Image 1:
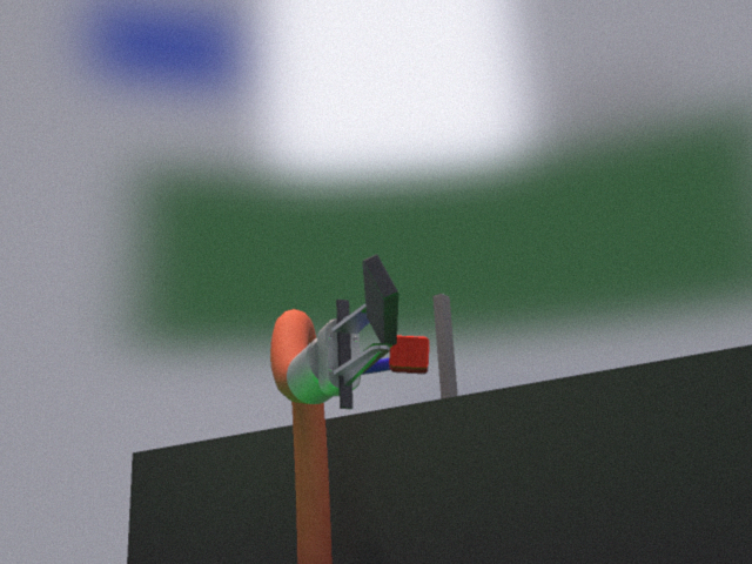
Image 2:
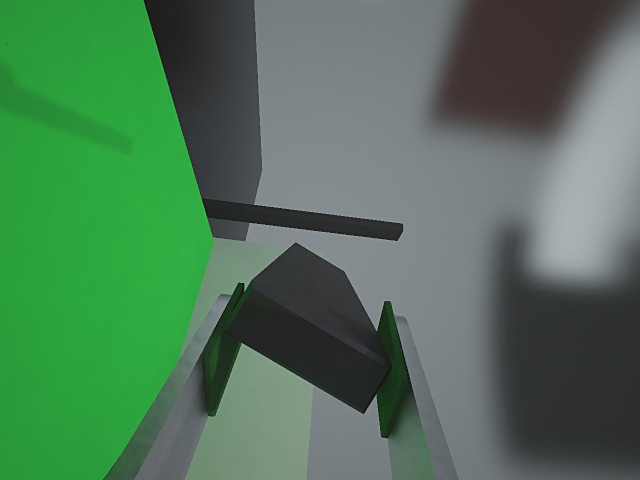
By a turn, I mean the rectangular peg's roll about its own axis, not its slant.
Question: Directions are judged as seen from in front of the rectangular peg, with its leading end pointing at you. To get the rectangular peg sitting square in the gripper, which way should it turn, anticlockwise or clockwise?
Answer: clockwise

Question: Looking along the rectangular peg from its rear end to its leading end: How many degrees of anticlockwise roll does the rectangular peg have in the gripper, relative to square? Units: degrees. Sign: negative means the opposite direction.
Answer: -24
